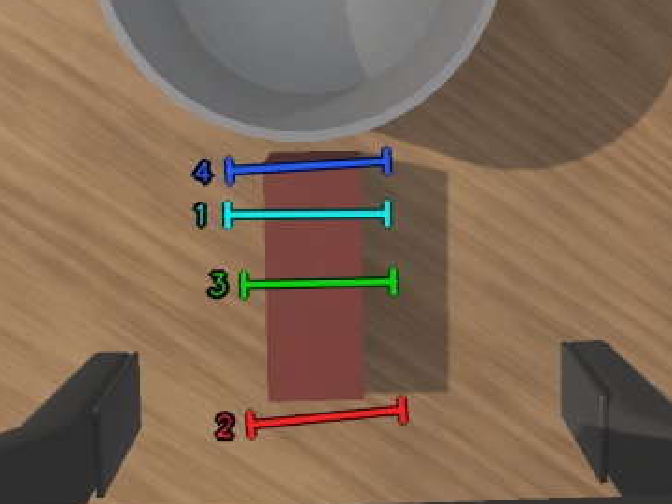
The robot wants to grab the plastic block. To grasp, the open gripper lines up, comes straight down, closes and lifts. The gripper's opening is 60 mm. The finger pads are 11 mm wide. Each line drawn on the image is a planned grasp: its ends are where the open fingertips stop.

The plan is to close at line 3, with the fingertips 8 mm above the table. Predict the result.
It's held firmly, and lifts cleanly.
